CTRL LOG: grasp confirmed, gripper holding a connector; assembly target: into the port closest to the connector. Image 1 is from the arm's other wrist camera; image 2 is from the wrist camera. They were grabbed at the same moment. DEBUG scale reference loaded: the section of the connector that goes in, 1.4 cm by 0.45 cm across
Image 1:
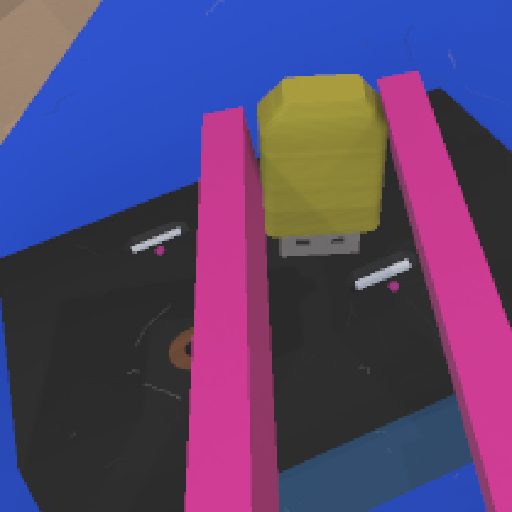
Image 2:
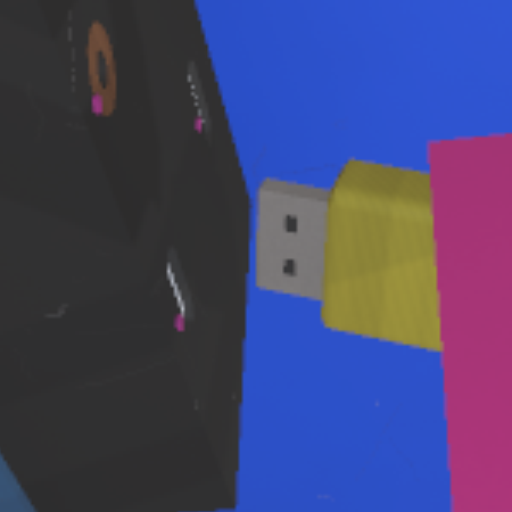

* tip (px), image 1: (318, 244)
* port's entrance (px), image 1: (381, 269)
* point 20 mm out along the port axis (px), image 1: (363, 187)
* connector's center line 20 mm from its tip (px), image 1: (320, 174)
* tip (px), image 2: (262, 228)
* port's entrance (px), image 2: (181, 288)
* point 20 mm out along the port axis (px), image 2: (337, 273)
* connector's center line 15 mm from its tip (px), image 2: (383, 252)
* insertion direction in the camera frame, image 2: [-0.99, 0.10, 0.05]
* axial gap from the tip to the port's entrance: 12 mm
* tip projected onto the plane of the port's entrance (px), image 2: (160, 239)
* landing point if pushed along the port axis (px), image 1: (331, 294)
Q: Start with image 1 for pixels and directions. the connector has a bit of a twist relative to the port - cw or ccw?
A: cw
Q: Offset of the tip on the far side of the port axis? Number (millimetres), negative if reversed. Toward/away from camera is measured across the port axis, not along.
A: -4
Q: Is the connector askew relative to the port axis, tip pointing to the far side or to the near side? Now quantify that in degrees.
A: 14.6 degrees to the far side
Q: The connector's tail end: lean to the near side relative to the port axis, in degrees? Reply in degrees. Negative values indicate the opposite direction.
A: 14.6
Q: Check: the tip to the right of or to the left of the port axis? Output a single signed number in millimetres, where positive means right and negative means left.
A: -10
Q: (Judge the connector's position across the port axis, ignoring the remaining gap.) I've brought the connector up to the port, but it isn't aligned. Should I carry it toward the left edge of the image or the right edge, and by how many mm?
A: The right edge, 10 mm
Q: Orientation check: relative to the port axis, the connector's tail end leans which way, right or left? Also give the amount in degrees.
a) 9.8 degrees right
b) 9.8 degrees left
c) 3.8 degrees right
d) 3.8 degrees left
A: a
